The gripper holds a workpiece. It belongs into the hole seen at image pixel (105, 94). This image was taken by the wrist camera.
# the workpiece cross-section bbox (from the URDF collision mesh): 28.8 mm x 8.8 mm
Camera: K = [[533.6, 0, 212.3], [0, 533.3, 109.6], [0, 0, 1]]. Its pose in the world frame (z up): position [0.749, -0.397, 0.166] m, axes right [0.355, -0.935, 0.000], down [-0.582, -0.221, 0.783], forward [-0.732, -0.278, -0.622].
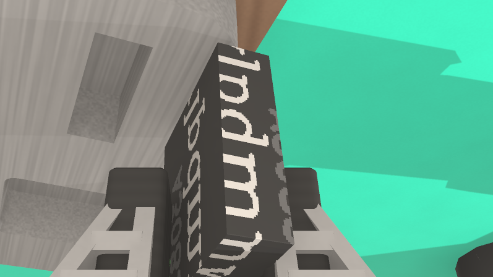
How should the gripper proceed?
Swing the workpiece's back end 2.3° farther from the camera, pivoting on its leading end. Shift the workpiece 19.1 mm left and 3.9 mm farther from the camera. Then push it straight in.

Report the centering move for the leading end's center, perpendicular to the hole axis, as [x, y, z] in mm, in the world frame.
[-8.2, 17.8, 0.0]

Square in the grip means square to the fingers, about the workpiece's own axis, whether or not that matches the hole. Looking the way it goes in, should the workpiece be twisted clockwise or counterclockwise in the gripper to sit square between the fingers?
It should be twisted counterclockwise in the gripper.

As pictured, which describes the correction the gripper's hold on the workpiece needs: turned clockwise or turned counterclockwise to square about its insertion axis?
It needs to be turned counterclockwise.

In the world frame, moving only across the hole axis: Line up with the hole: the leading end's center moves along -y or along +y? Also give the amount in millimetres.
17.8 mm +y

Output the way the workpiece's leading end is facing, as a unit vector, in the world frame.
[-0.04, 0.01, -1.00]
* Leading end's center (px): [211, 105]
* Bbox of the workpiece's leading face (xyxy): [164, 41, 268, 155]
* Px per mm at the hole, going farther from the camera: 3.5
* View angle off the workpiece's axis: 48.9°
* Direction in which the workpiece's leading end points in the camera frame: [-0.03, -0.76, 0.65]
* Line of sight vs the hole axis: 50.8°
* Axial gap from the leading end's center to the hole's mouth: 3.6 mm
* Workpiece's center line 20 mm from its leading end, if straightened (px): [211, 206]
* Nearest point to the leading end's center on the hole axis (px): [103, 110]
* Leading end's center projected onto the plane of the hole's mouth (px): [211, 90]
